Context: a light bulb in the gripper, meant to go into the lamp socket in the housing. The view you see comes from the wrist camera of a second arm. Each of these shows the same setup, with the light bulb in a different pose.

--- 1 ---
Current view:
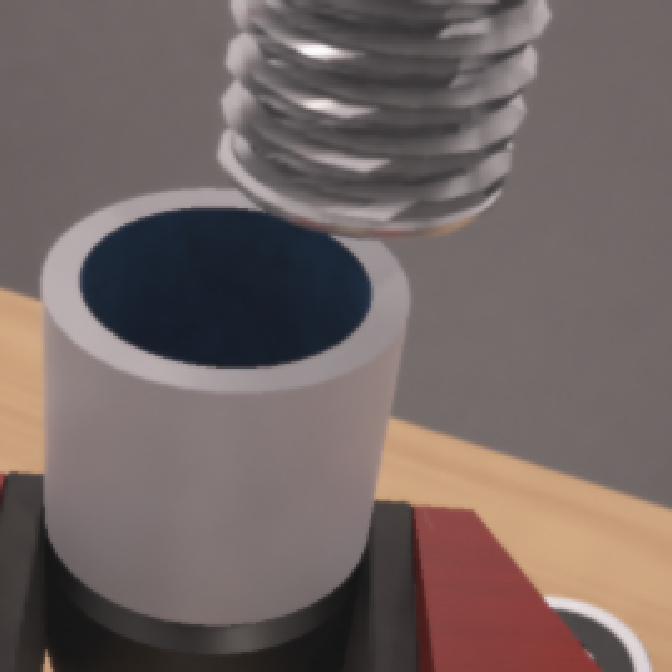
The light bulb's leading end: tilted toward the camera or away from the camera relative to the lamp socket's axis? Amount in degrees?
Toward, 2.4°

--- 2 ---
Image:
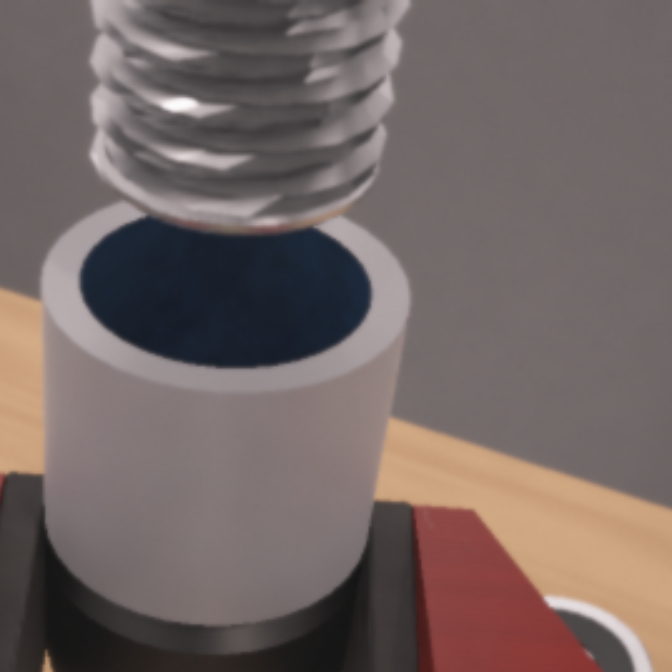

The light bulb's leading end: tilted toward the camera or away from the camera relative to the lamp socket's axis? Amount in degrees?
0.0°

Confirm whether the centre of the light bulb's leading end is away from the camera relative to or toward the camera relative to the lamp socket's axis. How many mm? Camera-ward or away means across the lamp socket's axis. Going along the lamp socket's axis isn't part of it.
0.0 mm

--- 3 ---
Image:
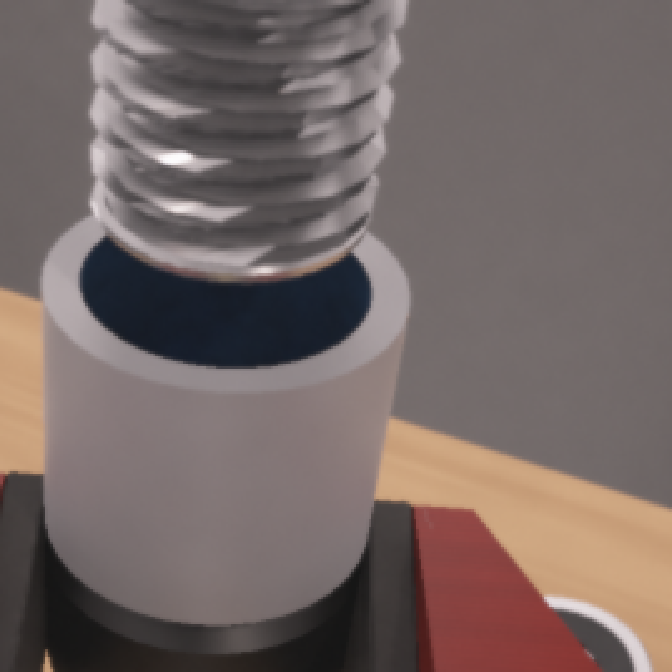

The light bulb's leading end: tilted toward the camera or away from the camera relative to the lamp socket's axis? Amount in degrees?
Away, 0.1°

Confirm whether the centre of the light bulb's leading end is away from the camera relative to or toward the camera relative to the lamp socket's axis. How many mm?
0.0 mm

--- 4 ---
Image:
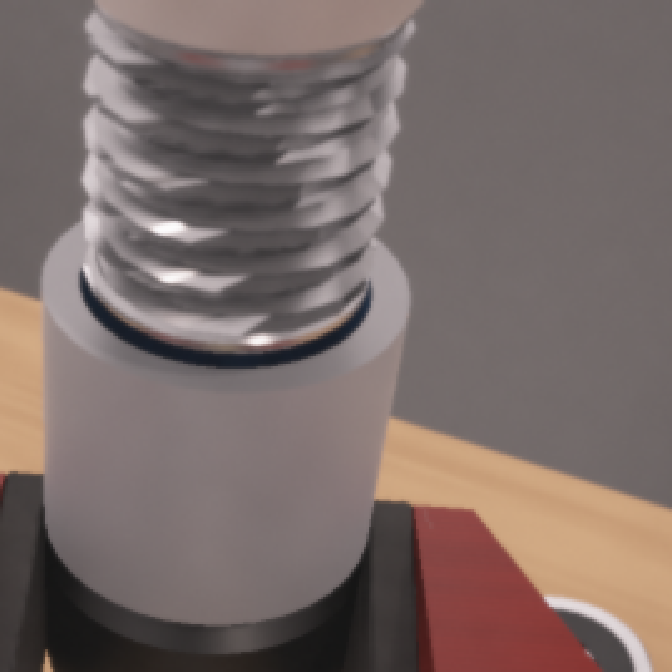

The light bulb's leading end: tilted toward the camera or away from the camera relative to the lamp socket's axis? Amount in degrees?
0.0°

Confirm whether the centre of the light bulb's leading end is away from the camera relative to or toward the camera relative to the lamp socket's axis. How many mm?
Toward, 3.0 mm

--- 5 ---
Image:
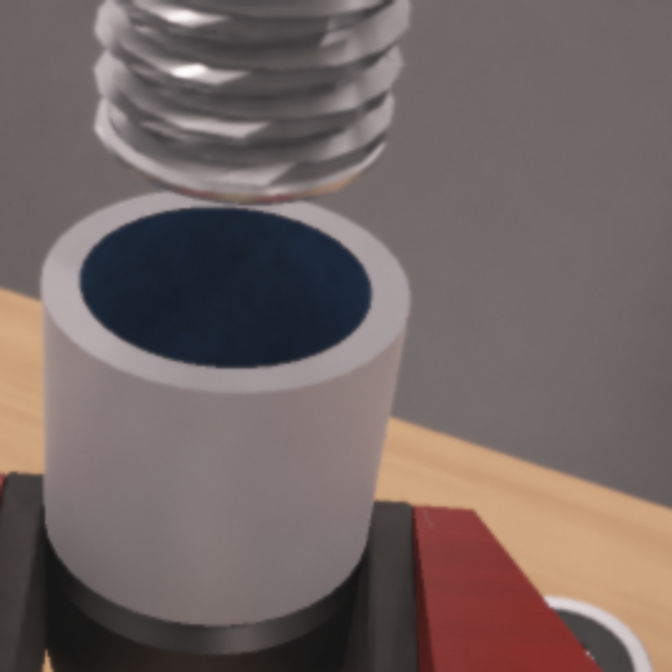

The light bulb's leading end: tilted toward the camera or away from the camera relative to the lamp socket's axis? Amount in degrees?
0.0°

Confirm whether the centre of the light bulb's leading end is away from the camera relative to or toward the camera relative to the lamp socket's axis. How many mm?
Toward, 0.1 mm

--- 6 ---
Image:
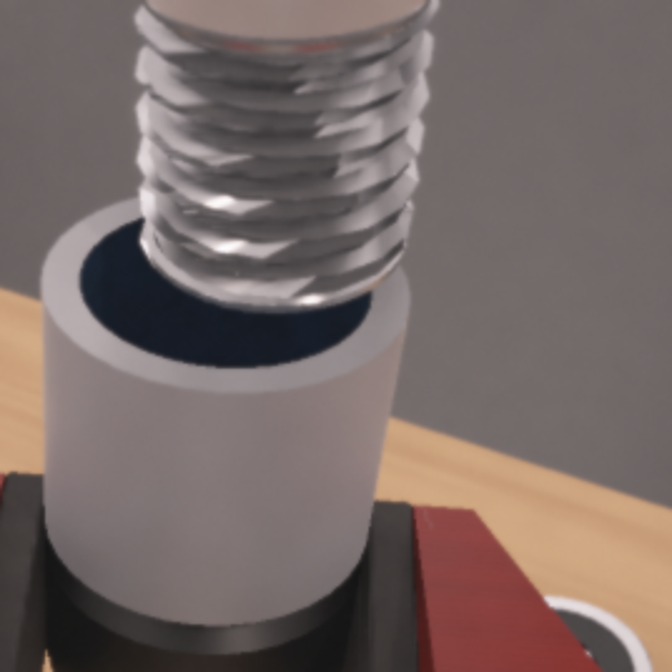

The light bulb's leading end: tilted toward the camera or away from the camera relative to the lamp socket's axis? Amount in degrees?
Away, 1.3°

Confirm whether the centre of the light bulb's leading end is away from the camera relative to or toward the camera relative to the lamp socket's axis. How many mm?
Away, 2.7 mm

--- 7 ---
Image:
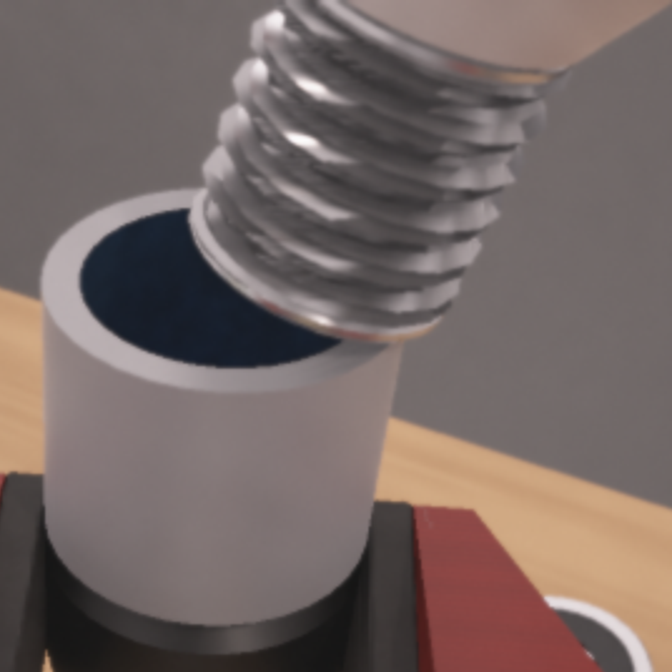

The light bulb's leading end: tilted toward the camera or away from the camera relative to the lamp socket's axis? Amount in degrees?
Toward, 3.1°

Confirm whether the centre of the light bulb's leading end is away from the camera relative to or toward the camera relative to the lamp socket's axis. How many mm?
Toward, 0.6 mm

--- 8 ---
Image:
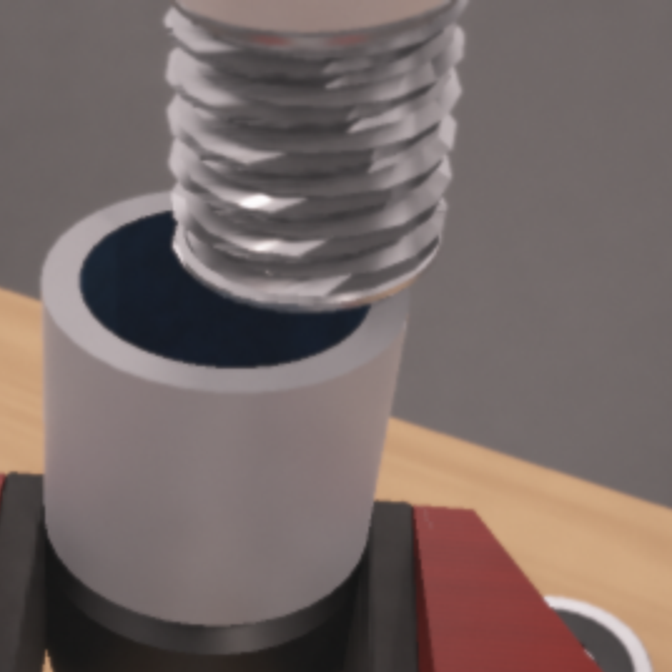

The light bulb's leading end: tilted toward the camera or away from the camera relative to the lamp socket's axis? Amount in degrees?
Toward, 0.1°

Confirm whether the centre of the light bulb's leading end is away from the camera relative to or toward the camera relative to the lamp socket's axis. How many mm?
Away, 2.6 mm
